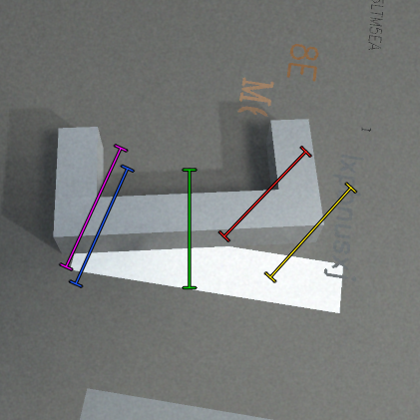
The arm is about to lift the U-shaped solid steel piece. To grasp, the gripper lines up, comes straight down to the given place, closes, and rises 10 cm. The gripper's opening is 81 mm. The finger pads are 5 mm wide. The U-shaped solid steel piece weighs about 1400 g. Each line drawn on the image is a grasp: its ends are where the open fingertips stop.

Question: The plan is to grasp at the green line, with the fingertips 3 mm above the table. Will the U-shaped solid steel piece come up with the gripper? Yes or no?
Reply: Yes
